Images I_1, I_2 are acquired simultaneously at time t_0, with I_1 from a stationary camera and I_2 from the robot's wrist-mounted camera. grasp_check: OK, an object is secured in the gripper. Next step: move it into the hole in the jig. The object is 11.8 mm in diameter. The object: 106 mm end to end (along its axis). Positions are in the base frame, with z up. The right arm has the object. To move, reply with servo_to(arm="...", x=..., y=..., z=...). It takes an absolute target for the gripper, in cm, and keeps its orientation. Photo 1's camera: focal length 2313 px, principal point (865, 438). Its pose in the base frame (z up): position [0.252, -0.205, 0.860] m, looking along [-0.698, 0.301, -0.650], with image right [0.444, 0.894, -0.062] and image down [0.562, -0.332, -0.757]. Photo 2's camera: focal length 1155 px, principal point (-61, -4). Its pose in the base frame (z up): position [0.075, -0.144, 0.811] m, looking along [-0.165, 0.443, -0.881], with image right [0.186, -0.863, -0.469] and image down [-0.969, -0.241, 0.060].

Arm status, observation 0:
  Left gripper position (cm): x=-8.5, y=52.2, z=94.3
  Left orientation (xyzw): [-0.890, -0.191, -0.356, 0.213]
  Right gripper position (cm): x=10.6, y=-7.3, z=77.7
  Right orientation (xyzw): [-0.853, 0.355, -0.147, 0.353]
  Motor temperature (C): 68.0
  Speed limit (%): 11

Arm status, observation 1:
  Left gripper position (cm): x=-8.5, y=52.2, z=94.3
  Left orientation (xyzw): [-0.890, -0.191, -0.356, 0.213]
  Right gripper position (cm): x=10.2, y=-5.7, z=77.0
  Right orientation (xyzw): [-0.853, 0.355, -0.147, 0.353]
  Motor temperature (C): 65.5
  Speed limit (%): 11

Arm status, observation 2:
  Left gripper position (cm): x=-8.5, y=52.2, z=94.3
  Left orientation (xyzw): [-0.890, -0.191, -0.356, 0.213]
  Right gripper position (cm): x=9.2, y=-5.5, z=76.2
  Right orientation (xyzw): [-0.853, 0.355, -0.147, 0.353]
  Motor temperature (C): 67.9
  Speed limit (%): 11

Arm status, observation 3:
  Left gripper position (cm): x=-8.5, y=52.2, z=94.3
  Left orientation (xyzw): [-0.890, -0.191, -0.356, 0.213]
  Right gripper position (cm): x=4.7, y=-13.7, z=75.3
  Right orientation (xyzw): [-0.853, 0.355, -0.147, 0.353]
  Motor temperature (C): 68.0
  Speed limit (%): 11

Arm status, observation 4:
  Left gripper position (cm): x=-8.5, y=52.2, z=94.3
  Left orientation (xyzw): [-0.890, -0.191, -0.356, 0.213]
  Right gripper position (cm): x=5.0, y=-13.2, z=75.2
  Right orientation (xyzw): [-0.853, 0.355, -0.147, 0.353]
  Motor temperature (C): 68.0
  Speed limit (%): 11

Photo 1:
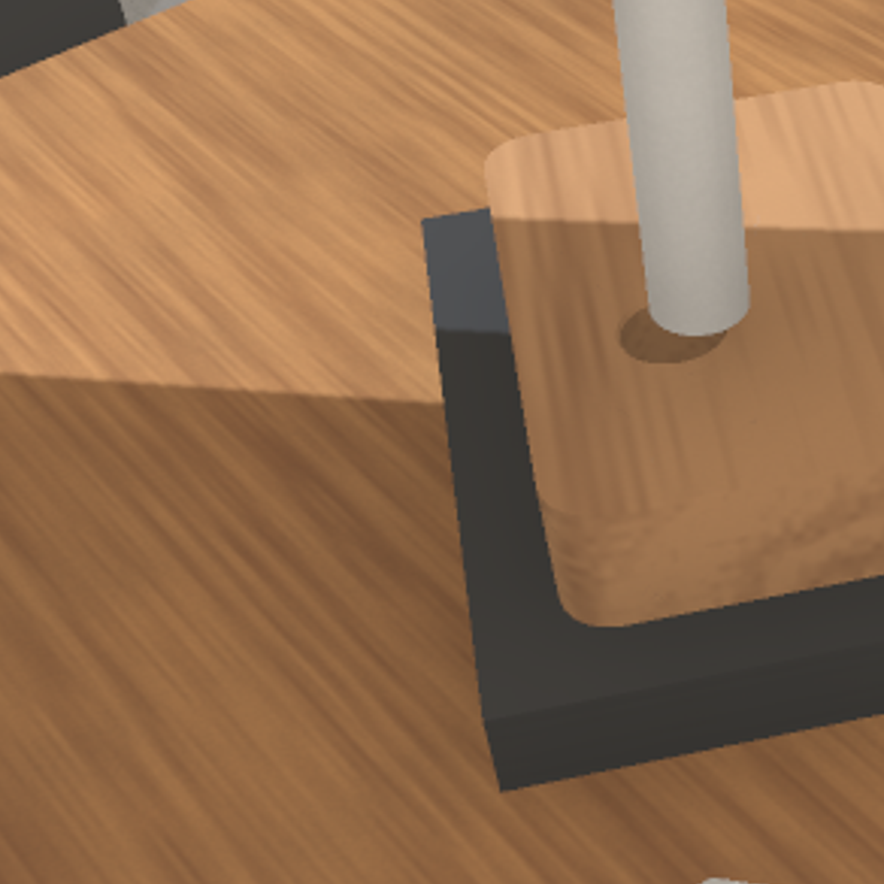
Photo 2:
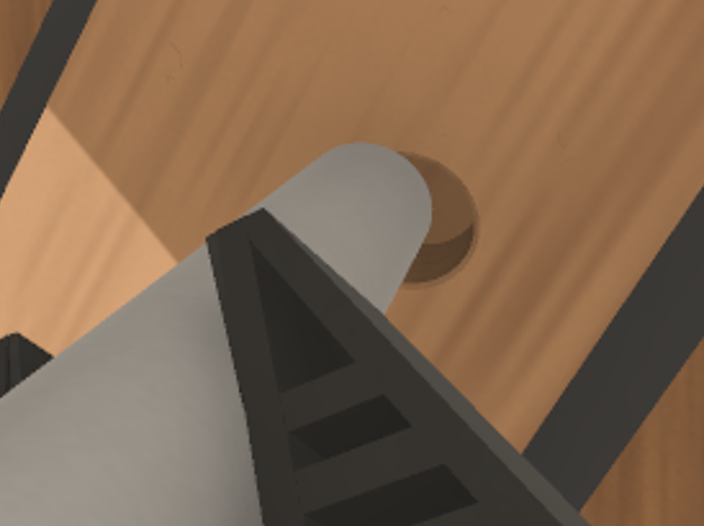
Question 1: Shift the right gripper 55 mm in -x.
servo_to(arm="right", x=-0.5, y=-13.2, z=75.2)
